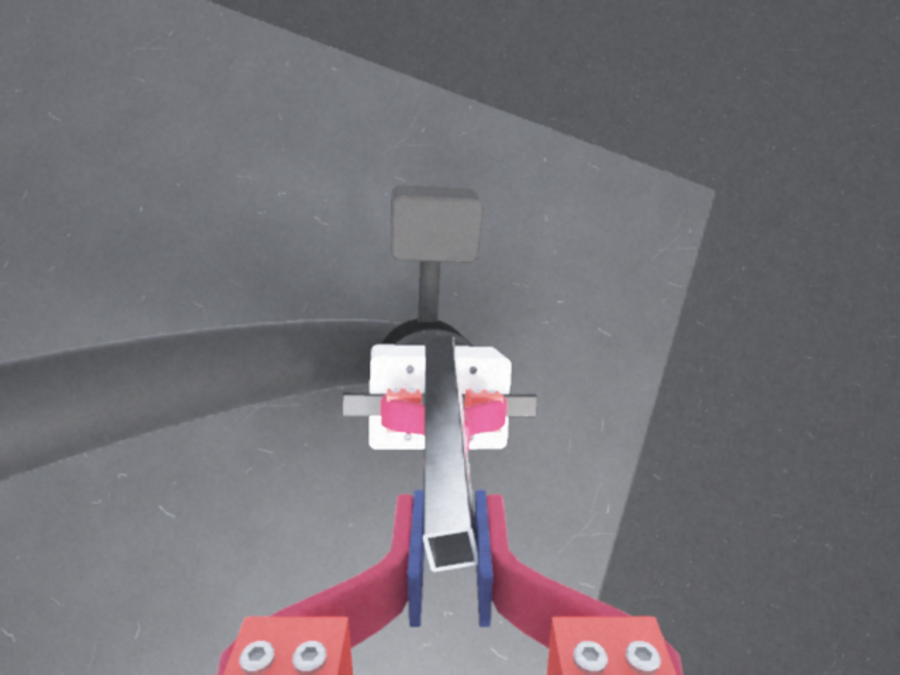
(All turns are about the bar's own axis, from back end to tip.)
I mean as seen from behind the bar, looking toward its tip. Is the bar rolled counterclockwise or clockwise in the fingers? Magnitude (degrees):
11° counterclockwise
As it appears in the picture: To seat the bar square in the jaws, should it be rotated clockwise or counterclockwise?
Clockwise
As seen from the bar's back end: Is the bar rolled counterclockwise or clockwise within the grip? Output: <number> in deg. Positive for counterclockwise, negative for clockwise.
+11
